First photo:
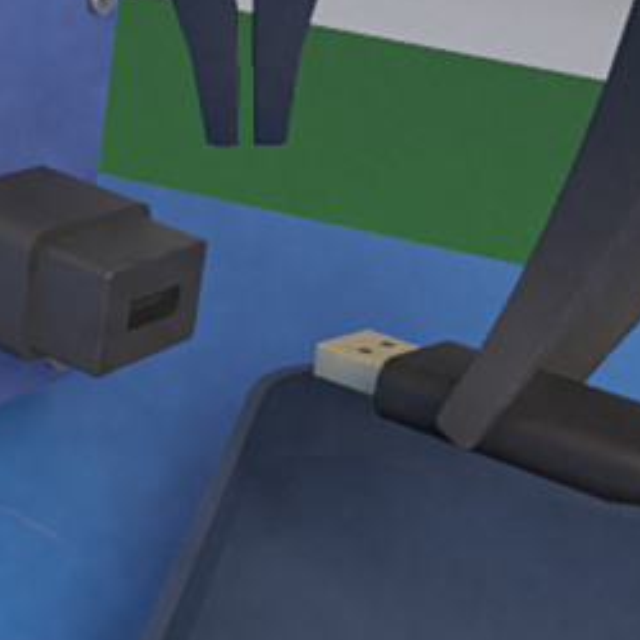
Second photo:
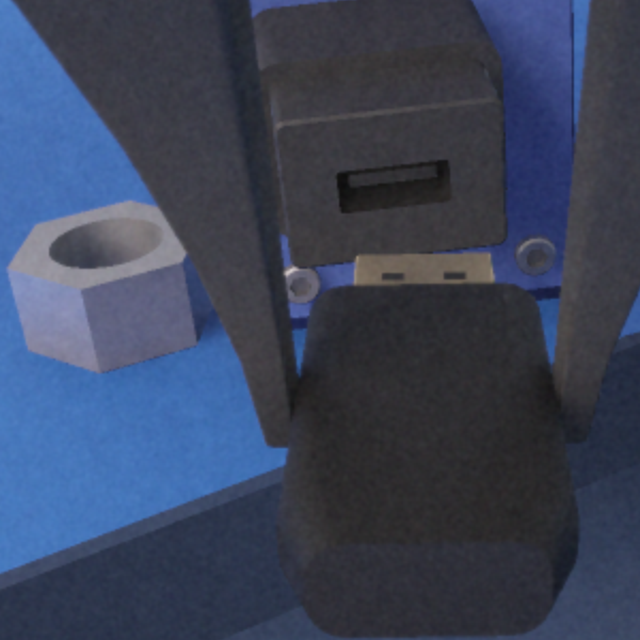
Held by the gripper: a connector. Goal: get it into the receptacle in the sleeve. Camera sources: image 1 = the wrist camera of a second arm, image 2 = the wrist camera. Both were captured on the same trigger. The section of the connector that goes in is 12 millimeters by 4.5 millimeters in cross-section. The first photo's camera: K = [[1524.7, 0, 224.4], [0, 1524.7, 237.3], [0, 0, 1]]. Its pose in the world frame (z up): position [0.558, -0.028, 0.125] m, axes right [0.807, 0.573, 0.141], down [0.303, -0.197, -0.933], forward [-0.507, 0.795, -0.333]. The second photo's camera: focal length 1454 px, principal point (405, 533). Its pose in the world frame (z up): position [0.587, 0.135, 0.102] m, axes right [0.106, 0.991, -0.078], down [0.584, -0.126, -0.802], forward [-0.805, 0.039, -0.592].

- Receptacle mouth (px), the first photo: (154, 307)
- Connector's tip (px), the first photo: (340, 351)
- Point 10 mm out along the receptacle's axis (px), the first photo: (207, 330)
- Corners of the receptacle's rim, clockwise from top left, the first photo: (130, 302), (180, 283), (176, 312), (126, 332)
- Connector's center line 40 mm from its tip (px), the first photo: (603, 442)
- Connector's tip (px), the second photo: (423, 277)
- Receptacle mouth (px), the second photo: (394, 186)
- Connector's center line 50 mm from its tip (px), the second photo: (428, 581)
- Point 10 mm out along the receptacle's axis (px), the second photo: (404, 224)
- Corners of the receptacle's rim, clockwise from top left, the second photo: (335, 172), (449, 159), (451, 201), (340, 214)
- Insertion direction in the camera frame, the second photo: [-0.11, -0.58, 0.80]
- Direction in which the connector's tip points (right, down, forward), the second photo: [0.01, -0.51, 0.86]
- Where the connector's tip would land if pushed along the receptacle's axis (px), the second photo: (388, 144)
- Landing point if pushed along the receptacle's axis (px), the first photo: (157, 277)
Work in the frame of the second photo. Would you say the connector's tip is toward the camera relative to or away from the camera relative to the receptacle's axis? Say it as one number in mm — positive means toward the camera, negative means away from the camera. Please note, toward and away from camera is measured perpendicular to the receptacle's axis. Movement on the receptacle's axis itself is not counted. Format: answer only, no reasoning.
5
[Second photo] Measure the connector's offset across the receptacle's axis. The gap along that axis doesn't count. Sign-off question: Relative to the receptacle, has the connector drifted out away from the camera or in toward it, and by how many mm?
In toward the camera, 5 mm
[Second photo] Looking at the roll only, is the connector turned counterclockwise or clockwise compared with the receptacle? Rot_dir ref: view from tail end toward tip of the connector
Clockwise
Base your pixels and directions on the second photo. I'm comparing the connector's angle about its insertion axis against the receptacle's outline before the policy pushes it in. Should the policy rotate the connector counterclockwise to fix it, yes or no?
Yes.
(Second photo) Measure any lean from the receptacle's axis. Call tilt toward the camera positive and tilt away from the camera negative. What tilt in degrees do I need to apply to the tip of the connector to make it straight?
+6°
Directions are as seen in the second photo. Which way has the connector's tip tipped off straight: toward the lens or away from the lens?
Away from the lens, by 6°.
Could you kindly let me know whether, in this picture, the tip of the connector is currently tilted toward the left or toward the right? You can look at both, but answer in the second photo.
The tip is tilted toward the right.
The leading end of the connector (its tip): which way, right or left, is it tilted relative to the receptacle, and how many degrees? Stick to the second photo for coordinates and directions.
Right, 5°
